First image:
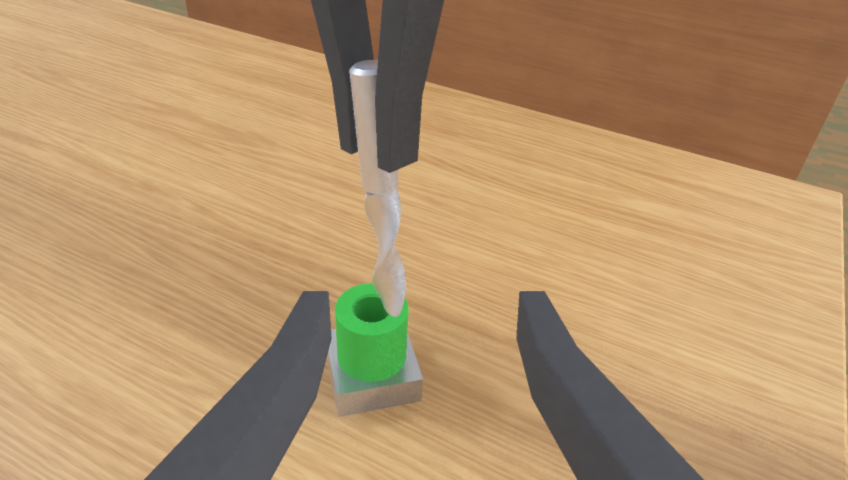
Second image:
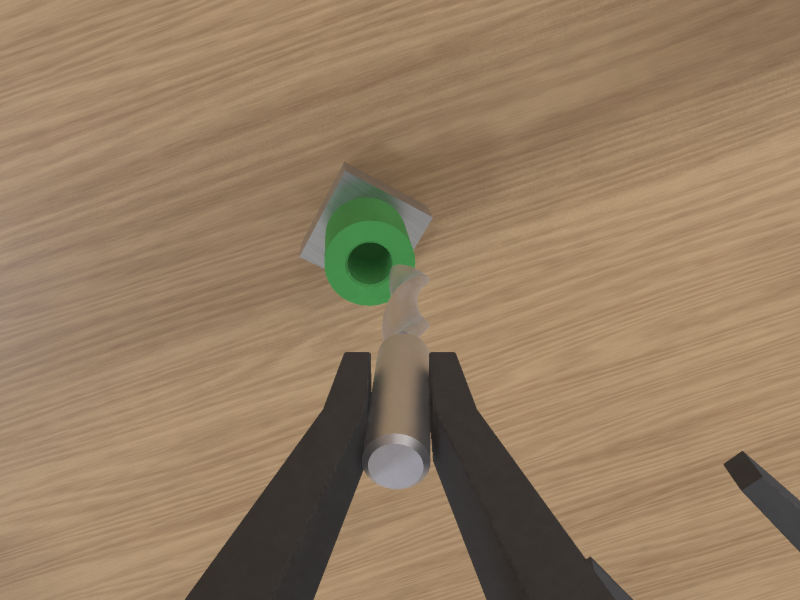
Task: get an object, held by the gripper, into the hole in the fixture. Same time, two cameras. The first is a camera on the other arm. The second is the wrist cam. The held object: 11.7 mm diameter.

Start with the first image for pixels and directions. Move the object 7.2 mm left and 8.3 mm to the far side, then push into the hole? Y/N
No. Tilt the object's back end 5° right and 6° to the near side, pivoting on its leading end. Then make that move, and guide it straight in.

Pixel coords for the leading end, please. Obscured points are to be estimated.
(391, 306)

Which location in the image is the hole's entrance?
(371, 308)

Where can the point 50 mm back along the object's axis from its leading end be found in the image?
(380, 181)

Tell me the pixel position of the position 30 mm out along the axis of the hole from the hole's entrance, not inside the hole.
(371, 245)

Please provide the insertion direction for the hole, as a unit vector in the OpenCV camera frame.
[-0.05, 0.78, 0.62]

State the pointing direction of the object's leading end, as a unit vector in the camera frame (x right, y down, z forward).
[0.04, 0.84, 0.54]

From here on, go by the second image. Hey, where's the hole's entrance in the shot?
(370, 264)

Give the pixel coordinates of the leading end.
(409, 275)

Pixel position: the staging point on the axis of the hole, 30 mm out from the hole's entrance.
(376, 306)

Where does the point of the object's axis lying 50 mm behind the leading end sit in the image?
(403, 359)

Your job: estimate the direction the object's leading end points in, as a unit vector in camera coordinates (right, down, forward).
[0.04, -0.41, 0.91]

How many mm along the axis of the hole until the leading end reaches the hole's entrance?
8.9 mm

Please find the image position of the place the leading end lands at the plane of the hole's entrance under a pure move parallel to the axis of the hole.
(406, 264)

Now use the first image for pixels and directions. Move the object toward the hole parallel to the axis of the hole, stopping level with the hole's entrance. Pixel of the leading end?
(391, 324)
